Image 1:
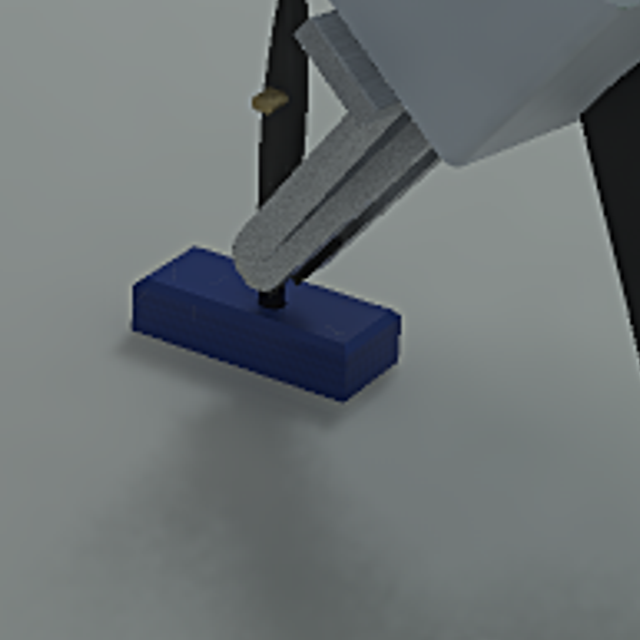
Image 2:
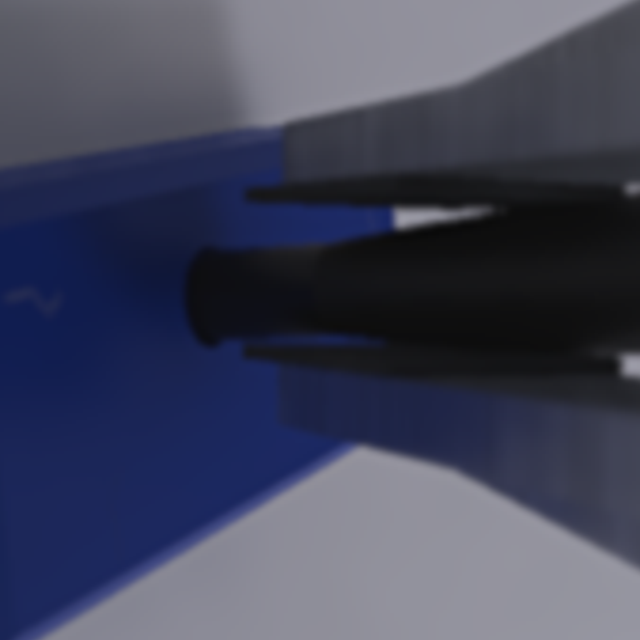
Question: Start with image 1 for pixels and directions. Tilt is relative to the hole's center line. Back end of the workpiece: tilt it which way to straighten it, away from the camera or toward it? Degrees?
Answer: Away from the camera, 3°

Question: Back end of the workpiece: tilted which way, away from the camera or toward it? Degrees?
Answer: Toward the camera, 3°

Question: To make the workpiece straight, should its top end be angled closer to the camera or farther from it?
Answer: It should be angled farther from the camera.
